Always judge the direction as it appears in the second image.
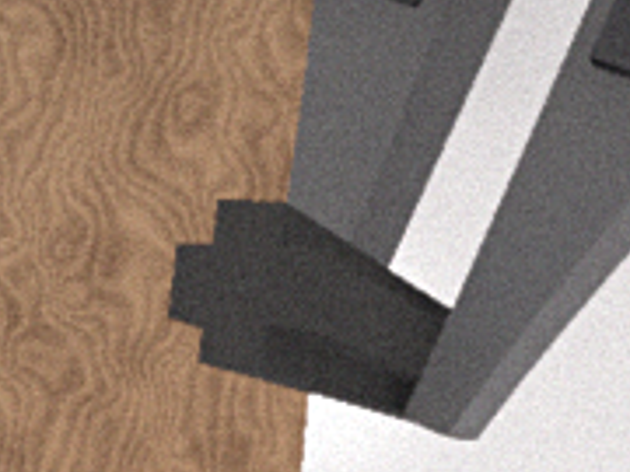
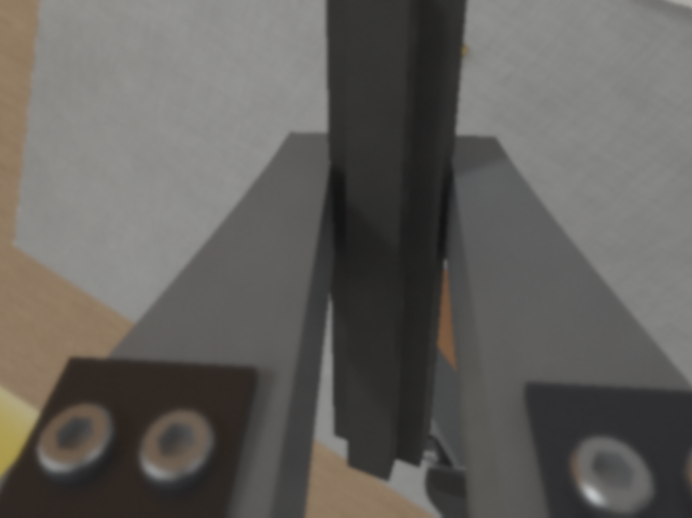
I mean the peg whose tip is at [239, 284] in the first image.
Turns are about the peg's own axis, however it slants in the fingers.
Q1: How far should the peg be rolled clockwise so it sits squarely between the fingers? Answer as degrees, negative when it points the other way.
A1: -17
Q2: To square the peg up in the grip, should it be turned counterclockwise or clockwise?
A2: counterclockwise
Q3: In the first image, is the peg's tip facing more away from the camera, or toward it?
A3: toward
